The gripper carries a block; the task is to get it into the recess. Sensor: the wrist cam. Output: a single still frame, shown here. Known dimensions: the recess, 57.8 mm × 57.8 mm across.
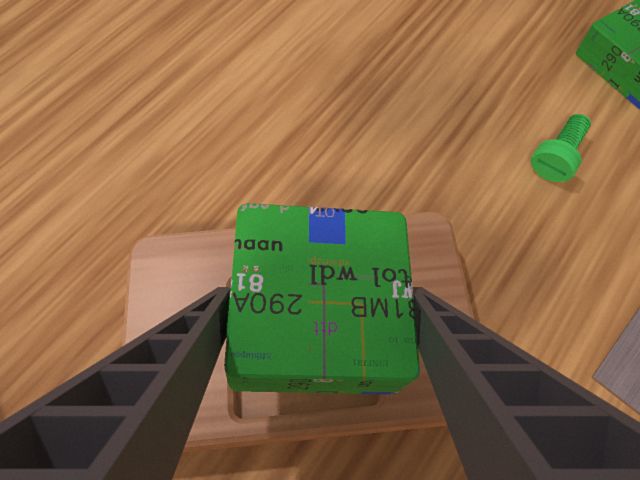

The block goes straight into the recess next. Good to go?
No. Swing the block's upper end 7° to the left, pivoting on its bottom. Twist it 5° anticlockwise, as seen from its upper end. Shift the block 0.6 cm to the left and 0.1 cm toward the bottom of the picture. Then guide it straight in.
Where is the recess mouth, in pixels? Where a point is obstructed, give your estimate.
(302, 337)
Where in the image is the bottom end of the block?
(315, 309)
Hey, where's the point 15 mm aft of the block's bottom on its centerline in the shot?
(321, 294)
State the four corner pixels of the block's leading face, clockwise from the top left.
(241, 235), (388, 243), (398, 392), (229, 389)
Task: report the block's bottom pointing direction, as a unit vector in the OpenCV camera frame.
[-0.12, 0.45, 0.89]
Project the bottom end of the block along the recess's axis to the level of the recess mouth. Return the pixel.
(316, 335)
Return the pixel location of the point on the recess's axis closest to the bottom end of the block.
(299, 312)
